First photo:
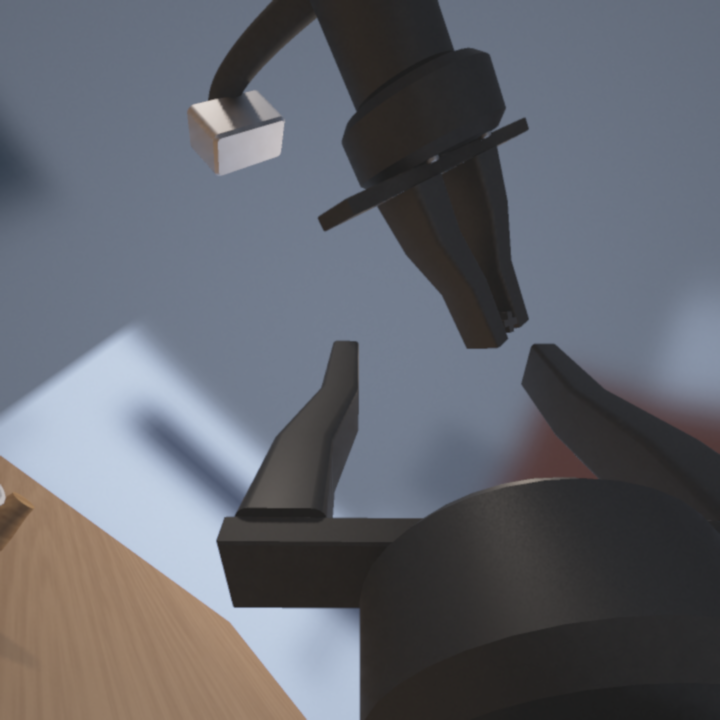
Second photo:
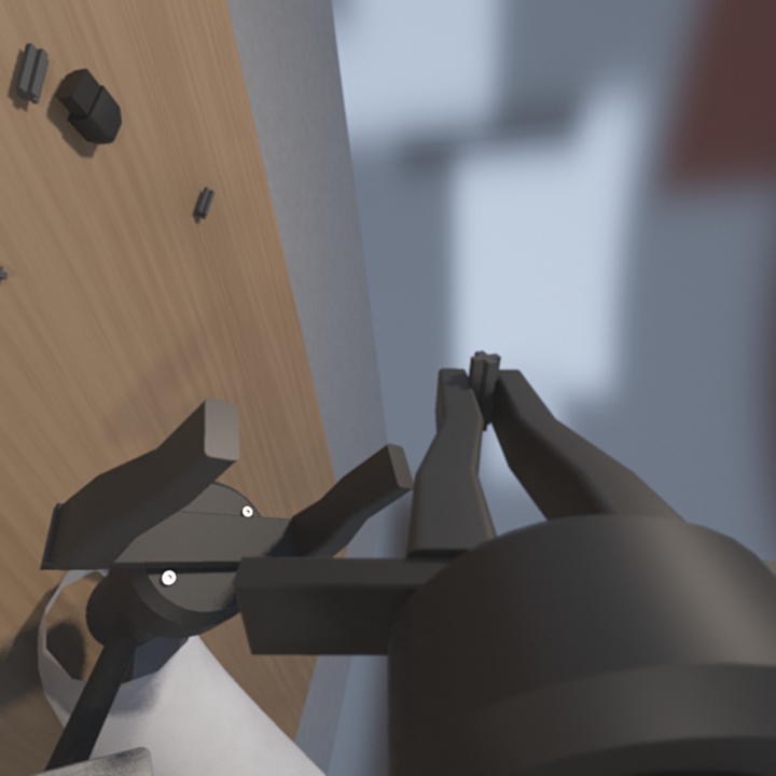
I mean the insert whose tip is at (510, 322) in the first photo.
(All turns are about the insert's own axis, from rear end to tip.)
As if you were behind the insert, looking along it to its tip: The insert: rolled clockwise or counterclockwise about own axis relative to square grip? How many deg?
Counterclockwise, 17°

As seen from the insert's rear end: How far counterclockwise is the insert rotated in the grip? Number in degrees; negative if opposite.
17

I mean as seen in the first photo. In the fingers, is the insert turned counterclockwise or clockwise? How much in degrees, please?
Clockwise, 17°

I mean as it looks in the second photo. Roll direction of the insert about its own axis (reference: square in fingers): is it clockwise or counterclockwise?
Counterclockwise
